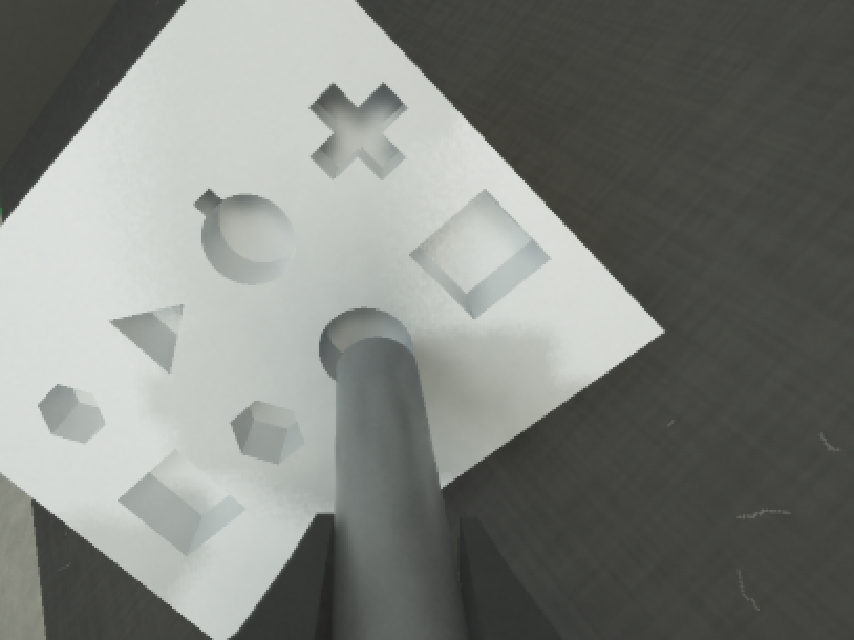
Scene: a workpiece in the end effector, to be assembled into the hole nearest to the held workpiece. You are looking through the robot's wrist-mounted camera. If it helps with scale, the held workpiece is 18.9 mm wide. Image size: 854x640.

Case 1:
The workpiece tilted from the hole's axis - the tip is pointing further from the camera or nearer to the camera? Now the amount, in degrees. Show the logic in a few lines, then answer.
Tip at [376, 369]
50 mm back along its center line: [394, 572]
If it were straight, that would be at [371, 549]
The difference has a component of 22.1 px further from the camera
At about 5.1 px/mm, that's 22.1 / 5.1 = 4.3 mm
Its tail end leans asin(4.3 / 50) = 5° that way, so its tip points nearer to the camera
Answer: 5 degrees nearer
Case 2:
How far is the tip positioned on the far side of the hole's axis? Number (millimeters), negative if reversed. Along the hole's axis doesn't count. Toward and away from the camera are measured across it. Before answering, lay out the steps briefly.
Tip at [376, 369], hole at [365, 351]
Gap along the axis ≈ 4.2 mm
Pushed straight in, it lands at [377, 359]
Its miss has a component of 7.6 px further from the camera
Scale that way ≈ 3.67 px/mm
Offset = 7.6 / 3.67 = 2.1 mm
Answer: +2.1
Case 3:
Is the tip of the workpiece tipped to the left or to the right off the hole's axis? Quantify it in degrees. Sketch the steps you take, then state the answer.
Tip at [376, 369]
50 mm back along its center line: [394, 572]
If it were straight, that would be at [371, 549]
The difference has a component of 24.1 px to the right
At about 6.65 px/mm, that's 24.1 / 6.65 = 3.6 mm
Its tail end leans asin(3.6 / 50) = 4° that way, so its tip points to the left
Answer: 4 degrees left
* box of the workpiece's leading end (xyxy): [340, 338, 413, 398]
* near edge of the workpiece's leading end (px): [378, 338]
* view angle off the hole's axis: 30 degrees
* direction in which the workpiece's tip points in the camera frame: [0.02, -0.39, 0.92]
